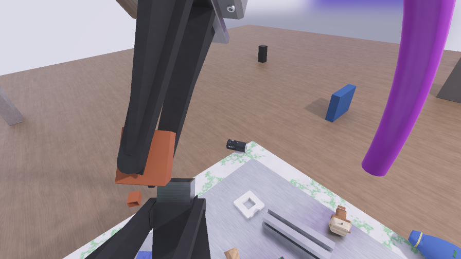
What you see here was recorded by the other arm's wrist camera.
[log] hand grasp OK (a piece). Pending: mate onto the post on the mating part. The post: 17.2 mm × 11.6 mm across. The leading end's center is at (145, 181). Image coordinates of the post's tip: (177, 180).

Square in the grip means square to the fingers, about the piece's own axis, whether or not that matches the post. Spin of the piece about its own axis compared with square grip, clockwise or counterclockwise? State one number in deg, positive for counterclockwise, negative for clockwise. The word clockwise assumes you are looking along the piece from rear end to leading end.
18
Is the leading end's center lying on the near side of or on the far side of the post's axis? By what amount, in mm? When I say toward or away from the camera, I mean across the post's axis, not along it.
Hard to tell from this view: probably between 15.0 mm to the near side and 3.0 mm to the near side. A closer look or another angle would help.
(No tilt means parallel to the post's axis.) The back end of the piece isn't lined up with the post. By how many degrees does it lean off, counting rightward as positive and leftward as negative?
+5°
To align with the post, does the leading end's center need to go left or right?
Right
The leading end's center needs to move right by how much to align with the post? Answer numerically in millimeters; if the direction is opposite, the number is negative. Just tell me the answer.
15.4
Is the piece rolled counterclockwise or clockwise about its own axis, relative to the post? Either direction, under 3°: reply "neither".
Counterclockwise
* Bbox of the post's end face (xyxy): [157, 177, 195, 182]
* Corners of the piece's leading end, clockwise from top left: (114, 183), (128, 177), (170, 180), (164, 186)
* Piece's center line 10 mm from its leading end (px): (147, 161)
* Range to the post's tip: 11.4 cm
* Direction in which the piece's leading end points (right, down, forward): [-0.09, 0.99, -0.08]
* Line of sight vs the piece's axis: 79°
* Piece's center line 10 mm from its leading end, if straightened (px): (146, 161)
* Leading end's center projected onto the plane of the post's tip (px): (145, 183)
